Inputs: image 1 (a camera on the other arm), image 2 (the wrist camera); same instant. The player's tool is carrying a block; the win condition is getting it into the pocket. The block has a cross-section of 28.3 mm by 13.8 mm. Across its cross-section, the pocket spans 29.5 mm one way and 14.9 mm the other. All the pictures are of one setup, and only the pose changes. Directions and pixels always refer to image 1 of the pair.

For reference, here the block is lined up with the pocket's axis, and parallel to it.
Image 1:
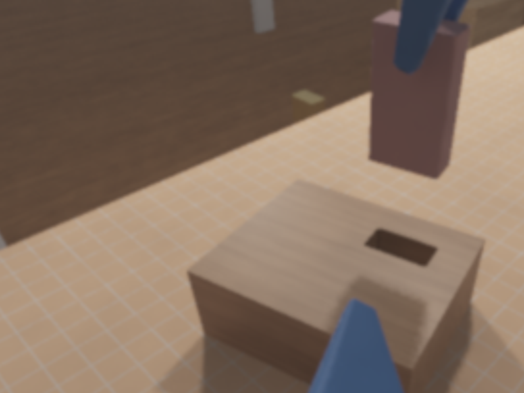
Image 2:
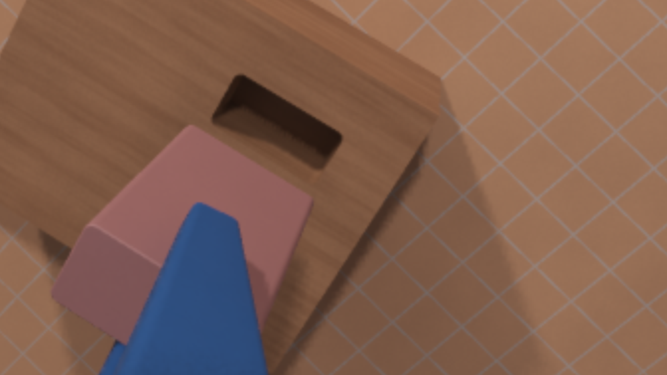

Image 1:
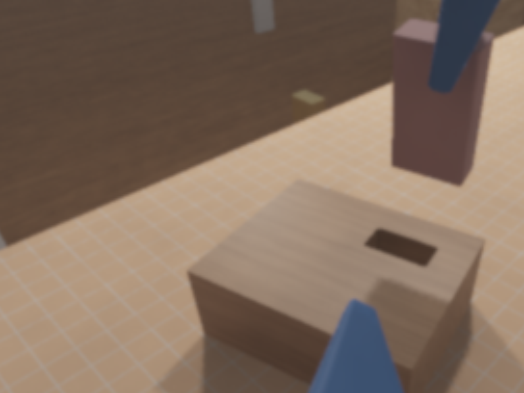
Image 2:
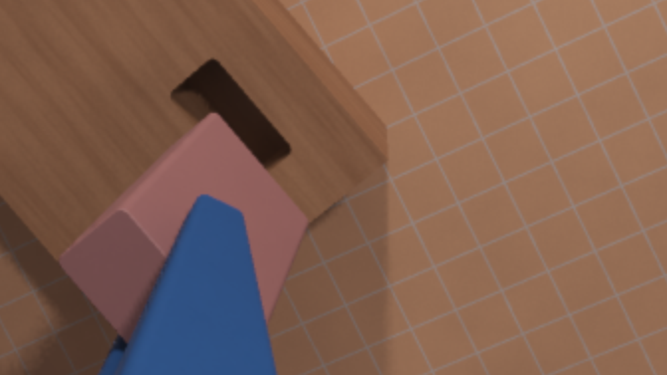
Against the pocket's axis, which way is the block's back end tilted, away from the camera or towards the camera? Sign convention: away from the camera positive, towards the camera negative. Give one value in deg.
-6
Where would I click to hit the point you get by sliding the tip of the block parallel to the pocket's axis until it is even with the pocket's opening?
(421, 248)

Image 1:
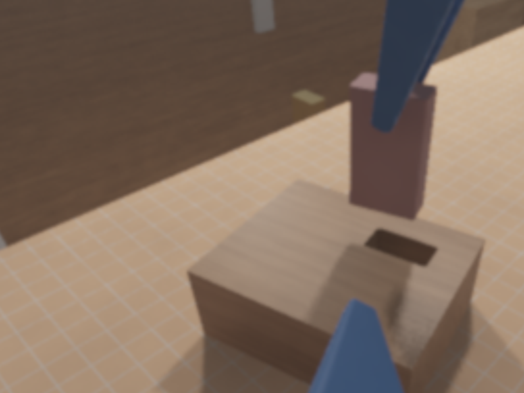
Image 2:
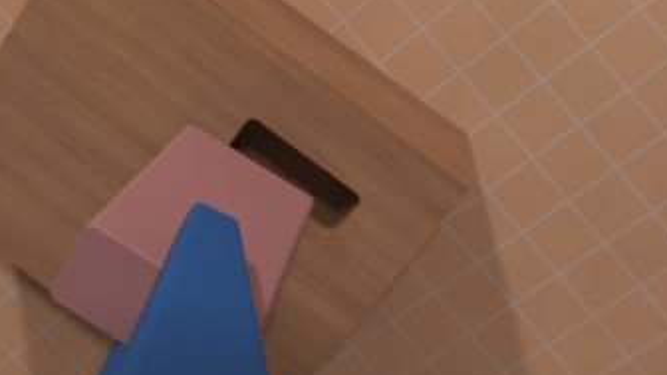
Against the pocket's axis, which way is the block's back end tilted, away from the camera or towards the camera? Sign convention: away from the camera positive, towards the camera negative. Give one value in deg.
0
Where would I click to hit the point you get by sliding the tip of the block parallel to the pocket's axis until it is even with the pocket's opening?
(384, 239)

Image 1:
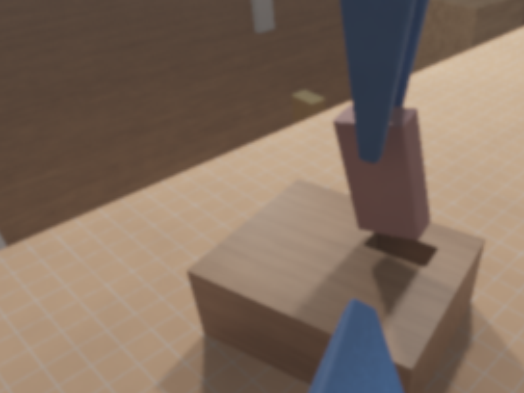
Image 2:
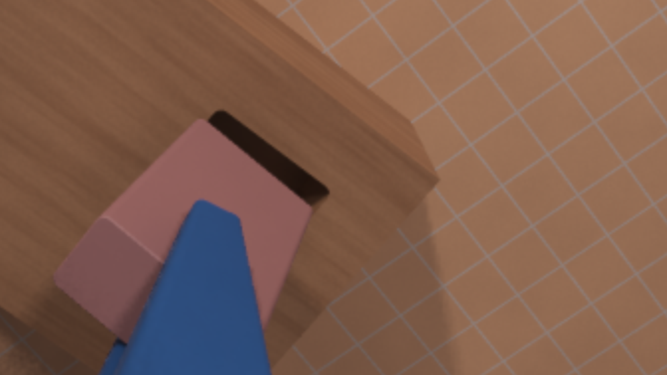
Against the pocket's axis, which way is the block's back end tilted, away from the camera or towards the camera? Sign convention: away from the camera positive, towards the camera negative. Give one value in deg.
-1
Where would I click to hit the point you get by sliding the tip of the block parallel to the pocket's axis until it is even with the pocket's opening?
(392, 244)
